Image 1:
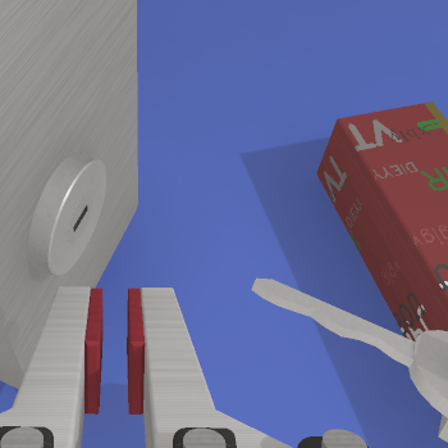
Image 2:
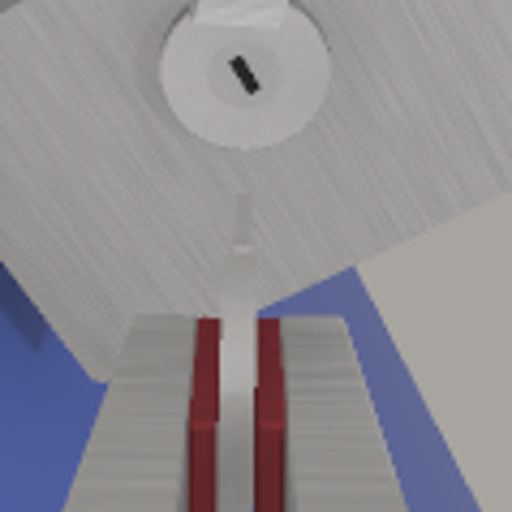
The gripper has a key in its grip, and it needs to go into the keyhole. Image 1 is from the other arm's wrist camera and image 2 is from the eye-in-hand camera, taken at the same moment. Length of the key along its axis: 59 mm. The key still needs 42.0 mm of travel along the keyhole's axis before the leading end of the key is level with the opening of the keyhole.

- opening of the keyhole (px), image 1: (80, 218)
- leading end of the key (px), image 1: (254, 283)
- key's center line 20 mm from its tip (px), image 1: (347, 325)
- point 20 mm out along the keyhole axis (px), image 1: (159, 248)
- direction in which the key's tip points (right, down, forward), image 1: [-0.87, -0.35, 0.35]
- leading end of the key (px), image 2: (245, 200)
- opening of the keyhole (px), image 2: (245, 75)
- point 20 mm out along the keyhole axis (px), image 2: (244, 127)
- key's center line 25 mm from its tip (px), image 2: (241, 292)
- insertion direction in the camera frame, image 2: [-0.01, -0.39, 0.92]
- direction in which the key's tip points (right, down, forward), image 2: [0.00, -0.30, 0.95]
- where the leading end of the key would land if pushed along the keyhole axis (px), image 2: (245, 75)
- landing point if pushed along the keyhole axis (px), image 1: (80, 217)
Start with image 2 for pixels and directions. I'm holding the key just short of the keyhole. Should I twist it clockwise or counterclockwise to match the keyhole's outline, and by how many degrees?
Counterclockwise, 30 degrees.
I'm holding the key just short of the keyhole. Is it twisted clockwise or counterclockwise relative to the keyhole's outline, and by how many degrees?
Clockwise, 30 degrees.
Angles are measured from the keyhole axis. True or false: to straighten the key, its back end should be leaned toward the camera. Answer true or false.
false
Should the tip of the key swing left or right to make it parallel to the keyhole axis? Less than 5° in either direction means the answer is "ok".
ok
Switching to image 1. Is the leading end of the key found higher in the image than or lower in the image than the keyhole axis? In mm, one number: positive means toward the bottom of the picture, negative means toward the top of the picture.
0
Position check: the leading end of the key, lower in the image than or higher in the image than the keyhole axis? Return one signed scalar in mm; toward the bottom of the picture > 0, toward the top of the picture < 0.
0
